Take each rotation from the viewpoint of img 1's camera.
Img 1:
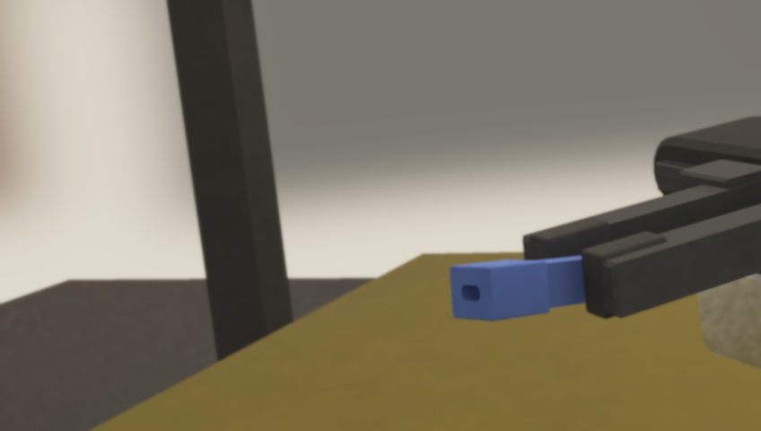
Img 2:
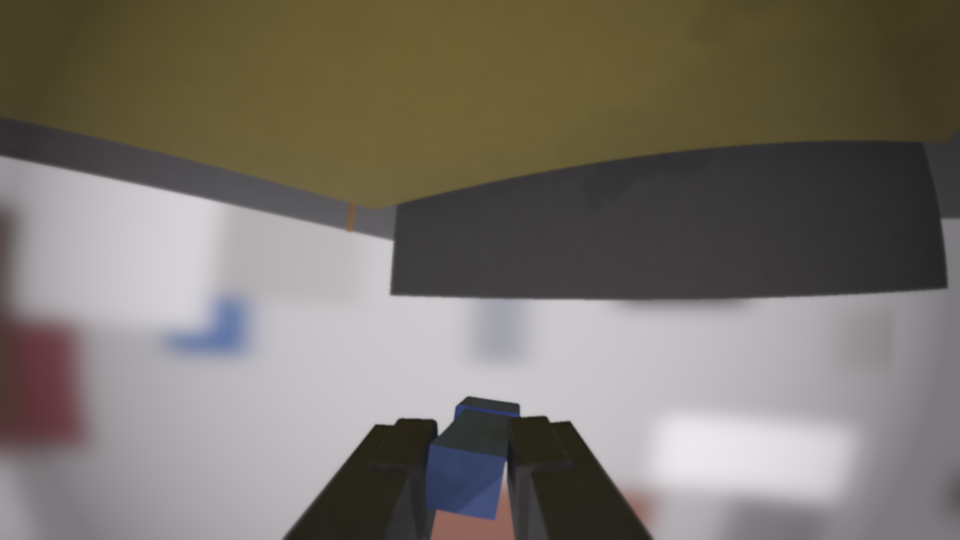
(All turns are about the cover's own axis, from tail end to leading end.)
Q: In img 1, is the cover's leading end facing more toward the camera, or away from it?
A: toward
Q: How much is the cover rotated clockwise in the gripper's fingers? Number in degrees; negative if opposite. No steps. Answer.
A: -9.9
